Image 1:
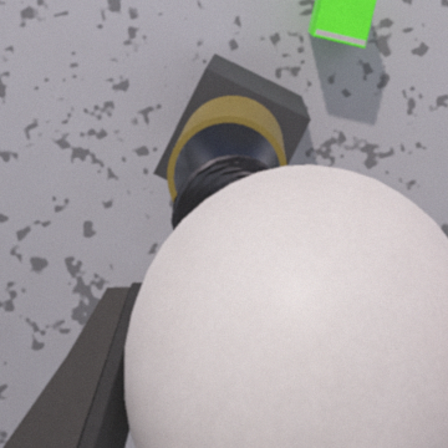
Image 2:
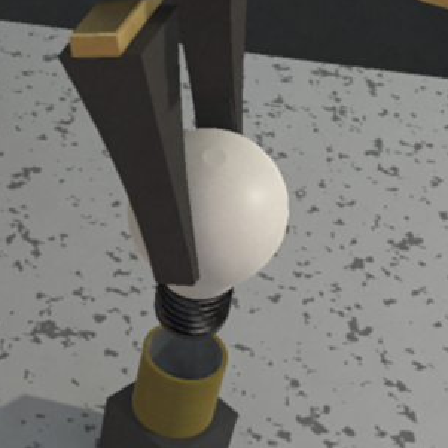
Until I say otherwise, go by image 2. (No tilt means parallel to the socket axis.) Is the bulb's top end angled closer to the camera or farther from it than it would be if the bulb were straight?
It's angled closer to the camera.
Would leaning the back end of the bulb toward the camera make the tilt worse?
Yes
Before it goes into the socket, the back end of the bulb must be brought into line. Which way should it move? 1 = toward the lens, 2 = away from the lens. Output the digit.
2
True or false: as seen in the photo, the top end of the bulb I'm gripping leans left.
True
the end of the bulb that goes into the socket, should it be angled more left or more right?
left
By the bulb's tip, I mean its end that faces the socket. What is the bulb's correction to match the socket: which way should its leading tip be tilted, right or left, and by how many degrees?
Left, 2 degrees
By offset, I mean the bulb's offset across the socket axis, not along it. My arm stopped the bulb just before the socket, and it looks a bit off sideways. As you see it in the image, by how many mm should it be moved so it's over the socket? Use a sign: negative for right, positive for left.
-1.4 mm
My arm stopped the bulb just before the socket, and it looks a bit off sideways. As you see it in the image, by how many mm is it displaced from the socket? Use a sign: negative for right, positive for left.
+1.4 mm
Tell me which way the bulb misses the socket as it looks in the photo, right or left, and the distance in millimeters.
Left, 1.4 millimeters
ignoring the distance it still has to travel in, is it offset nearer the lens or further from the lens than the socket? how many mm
nearer the lens, 1.3 mm
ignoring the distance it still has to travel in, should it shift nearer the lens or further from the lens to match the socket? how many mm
further from the lens, 1.3 mm
